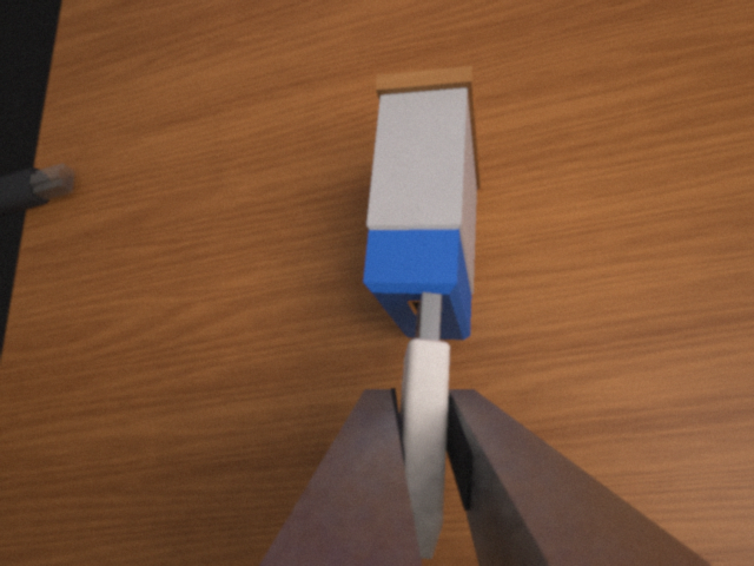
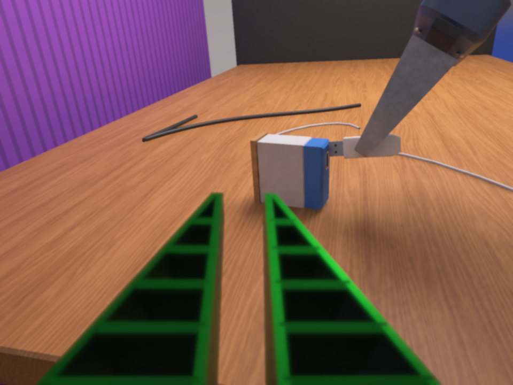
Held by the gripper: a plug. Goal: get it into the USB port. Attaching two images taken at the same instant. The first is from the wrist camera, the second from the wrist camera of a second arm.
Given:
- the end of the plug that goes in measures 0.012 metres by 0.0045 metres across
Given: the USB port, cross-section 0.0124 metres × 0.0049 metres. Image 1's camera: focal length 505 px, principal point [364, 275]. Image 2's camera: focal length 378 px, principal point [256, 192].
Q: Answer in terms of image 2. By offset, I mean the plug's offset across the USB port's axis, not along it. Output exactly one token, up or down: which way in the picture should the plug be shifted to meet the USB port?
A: down

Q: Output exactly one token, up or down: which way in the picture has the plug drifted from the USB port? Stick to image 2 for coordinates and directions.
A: up

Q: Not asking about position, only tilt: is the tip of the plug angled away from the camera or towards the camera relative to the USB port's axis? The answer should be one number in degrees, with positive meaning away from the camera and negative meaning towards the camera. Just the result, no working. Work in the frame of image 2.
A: 1.5

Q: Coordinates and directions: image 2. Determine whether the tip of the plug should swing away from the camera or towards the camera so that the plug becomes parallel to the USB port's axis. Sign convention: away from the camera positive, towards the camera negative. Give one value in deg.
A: -1.5

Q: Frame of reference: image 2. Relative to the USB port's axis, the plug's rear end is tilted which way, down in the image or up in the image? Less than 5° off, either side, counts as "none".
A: up

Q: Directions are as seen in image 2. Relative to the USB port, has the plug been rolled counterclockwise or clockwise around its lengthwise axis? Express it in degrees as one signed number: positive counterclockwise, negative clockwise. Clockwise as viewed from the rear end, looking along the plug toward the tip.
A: -14.5

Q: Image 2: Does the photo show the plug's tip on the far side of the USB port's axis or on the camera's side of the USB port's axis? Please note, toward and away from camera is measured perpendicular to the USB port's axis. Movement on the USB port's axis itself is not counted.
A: camera's side

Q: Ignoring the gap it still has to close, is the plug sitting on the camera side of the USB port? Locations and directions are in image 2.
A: Yes
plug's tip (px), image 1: [428, 302]
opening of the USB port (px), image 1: [424, 308]
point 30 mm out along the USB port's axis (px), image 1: [416, 430]
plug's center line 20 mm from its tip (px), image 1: [423, 385]
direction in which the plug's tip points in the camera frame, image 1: [0.11, -0.89, 0.44]
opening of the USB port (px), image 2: [327, 160]
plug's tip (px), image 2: [329, 149]
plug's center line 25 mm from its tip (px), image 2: [361, 147]
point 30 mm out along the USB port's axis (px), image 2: [365, 163]
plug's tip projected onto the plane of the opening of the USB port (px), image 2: [328, 148]
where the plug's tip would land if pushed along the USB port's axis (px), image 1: [428, 298]

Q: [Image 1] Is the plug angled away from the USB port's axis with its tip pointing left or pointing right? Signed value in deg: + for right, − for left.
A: 0.0

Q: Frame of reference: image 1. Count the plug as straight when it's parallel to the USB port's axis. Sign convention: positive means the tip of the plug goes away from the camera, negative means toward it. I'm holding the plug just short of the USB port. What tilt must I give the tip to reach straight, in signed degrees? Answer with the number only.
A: -7.9
